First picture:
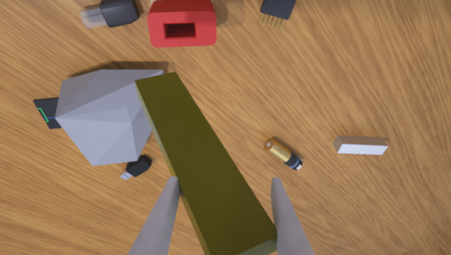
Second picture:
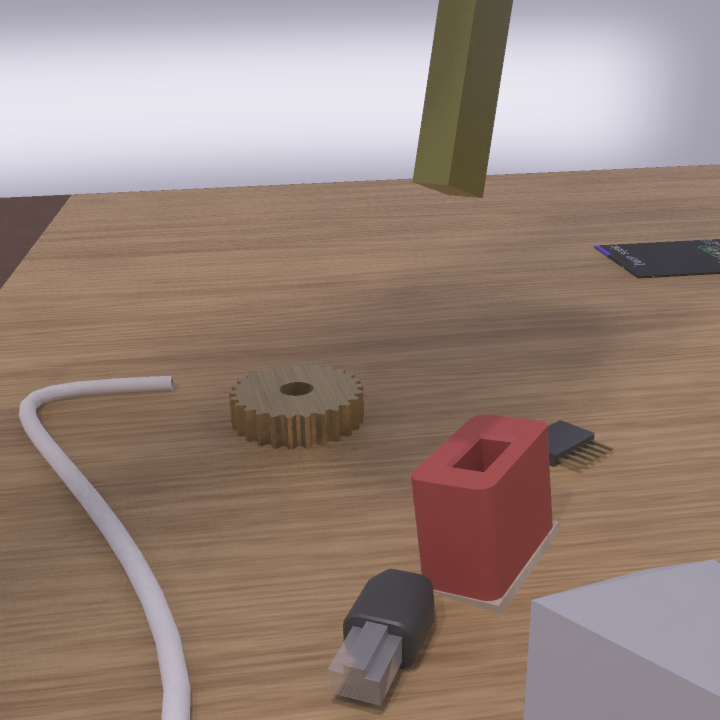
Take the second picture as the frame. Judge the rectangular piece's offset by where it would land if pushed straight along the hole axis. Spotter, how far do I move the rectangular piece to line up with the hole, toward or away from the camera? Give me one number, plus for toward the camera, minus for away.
-9 mm

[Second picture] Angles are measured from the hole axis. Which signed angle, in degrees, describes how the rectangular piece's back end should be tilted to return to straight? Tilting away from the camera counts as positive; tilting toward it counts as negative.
-14.9°

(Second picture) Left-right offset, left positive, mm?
3 mm

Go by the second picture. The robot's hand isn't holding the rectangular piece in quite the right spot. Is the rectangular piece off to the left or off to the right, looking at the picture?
It's off to the left.

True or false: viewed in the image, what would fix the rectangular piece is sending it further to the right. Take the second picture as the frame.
True

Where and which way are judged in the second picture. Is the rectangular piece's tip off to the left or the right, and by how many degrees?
The left, 13.4°
